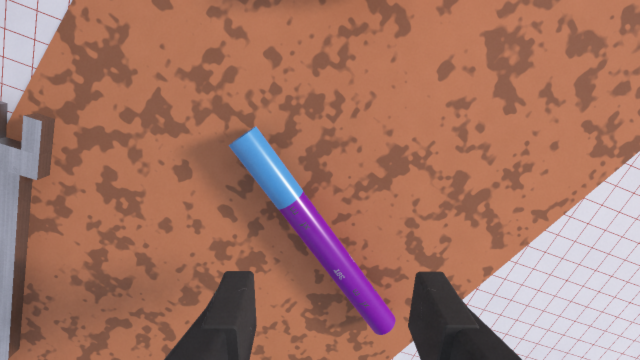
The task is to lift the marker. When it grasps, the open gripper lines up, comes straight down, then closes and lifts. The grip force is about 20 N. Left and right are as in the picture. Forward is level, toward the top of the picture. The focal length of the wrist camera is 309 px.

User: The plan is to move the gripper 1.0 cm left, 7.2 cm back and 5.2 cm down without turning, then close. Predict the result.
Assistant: A finger hits the marker on the way in.

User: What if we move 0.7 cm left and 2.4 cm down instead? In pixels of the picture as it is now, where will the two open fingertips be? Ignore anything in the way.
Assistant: (248, 263) and (379, 263)
